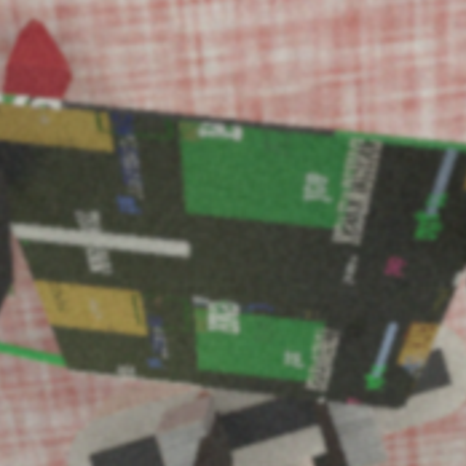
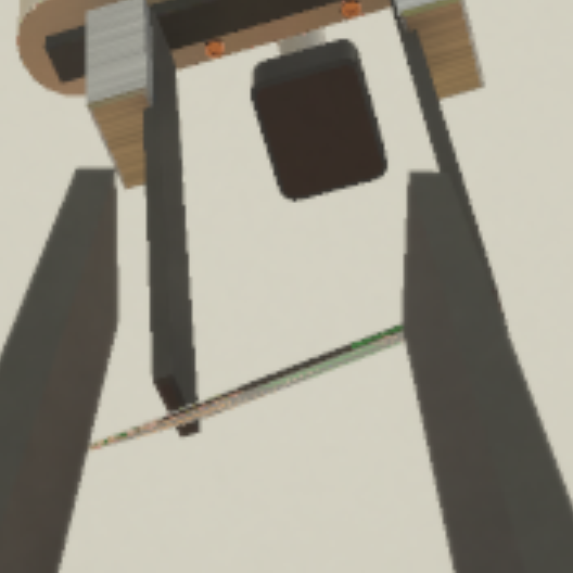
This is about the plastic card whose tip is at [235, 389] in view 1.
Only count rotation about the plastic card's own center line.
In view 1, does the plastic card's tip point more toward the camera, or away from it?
Away
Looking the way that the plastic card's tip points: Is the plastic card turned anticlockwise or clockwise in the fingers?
Clockwise
